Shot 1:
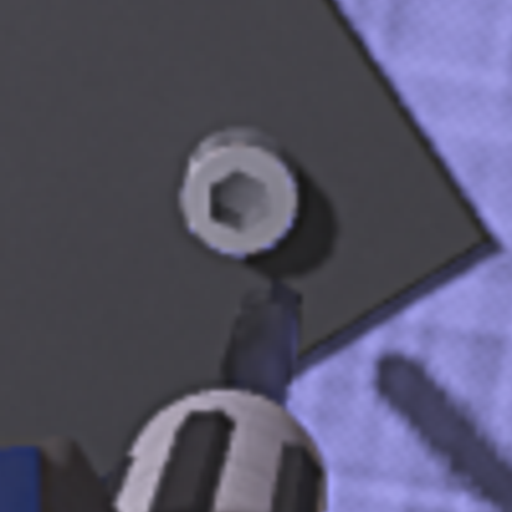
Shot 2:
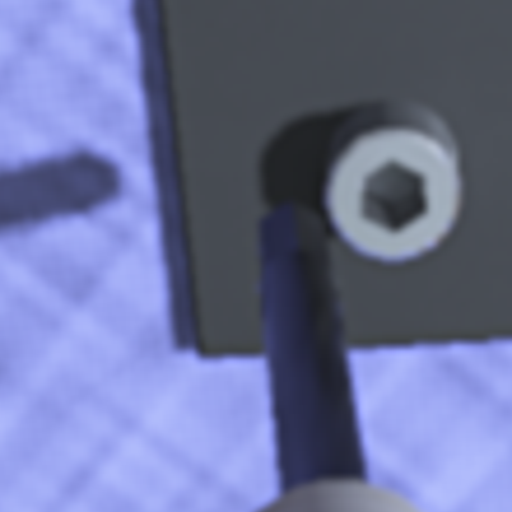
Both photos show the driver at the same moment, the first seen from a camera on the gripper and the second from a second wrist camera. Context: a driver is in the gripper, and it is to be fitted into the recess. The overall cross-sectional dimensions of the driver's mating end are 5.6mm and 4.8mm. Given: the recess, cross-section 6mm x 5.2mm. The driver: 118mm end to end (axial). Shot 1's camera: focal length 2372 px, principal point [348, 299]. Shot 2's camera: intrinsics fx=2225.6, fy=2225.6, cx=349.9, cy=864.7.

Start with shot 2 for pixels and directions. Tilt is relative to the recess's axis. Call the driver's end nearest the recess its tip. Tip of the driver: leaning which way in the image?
Left
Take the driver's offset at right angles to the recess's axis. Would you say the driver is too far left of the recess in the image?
Yes
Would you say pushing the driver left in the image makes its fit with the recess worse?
Yes
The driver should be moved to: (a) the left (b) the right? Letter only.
b
